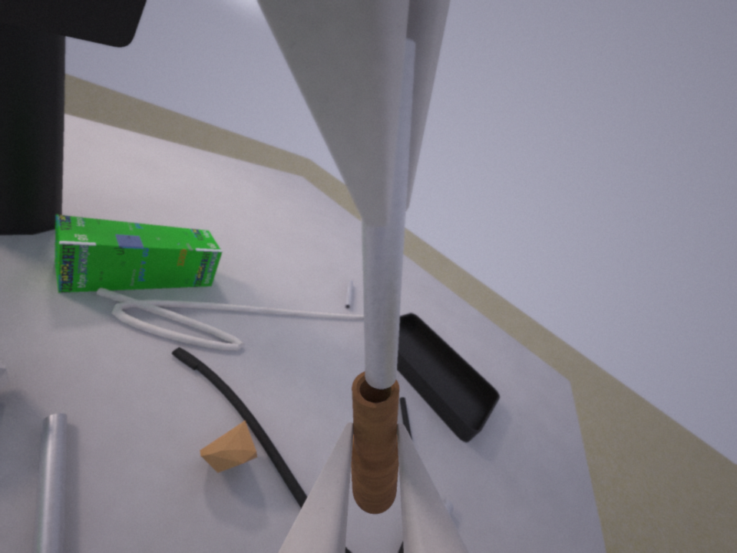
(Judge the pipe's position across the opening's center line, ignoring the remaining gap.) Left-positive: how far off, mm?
-1.5 mm

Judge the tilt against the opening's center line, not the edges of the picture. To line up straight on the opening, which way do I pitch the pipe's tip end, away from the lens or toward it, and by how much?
Toward the lens, 4°
